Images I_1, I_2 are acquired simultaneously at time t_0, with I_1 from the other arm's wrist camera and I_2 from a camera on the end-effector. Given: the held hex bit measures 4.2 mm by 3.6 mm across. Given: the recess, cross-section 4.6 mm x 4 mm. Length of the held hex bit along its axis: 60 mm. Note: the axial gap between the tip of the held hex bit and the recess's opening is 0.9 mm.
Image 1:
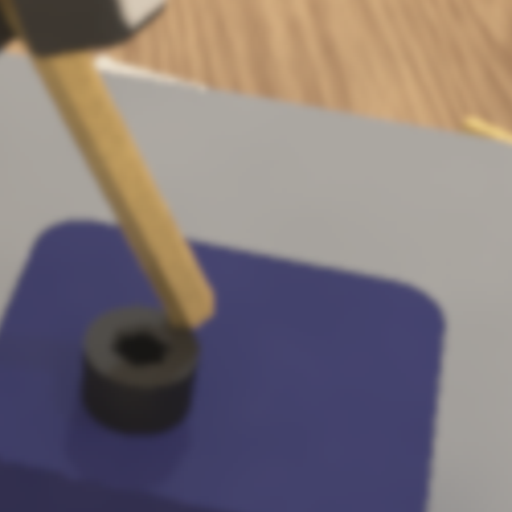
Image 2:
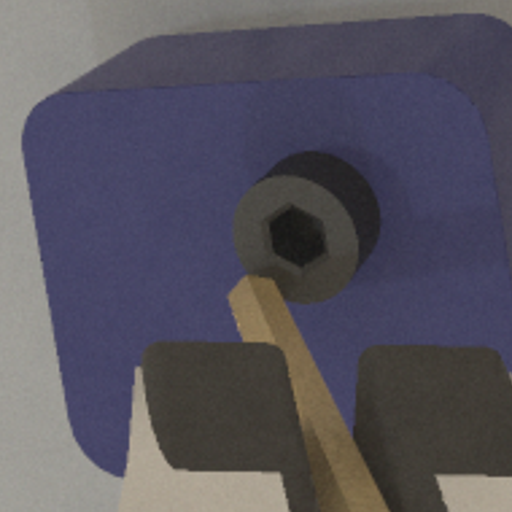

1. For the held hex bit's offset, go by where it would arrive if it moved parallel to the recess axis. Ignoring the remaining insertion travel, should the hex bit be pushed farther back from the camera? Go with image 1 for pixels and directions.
No.
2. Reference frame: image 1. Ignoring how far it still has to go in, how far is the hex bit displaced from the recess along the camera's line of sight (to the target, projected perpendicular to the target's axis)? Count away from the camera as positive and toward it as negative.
+4 mm
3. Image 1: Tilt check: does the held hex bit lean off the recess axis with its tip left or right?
right
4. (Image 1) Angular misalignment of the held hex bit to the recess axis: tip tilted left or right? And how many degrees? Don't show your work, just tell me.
27 degrees right
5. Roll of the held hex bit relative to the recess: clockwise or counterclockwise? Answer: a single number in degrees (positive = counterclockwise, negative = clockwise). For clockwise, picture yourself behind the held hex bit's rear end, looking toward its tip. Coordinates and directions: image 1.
+10
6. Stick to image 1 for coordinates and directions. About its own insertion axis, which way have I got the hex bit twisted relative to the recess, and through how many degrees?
Counterclockwise, through 10 degrees.
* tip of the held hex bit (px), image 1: [194, 313]
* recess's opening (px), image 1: [142, 345]
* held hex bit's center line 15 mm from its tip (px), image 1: [124, 179]
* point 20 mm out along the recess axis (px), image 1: [164, 150]
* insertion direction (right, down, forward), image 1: [-0.02, 0.75, 0.66]
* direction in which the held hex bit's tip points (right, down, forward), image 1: [0.44, 0.71, 0.55]
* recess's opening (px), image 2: [294, 240]
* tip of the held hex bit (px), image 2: [254, 300]
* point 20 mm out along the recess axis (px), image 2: [193, 351]
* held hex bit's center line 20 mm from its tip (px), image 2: [292, 387]
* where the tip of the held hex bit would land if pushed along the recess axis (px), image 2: [258, 295]
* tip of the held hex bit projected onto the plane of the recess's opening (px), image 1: [193, 320]
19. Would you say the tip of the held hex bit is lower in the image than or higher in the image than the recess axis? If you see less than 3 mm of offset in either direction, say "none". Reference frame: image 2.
lower
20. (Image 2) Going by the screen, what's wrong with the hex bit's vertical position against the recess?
It's low
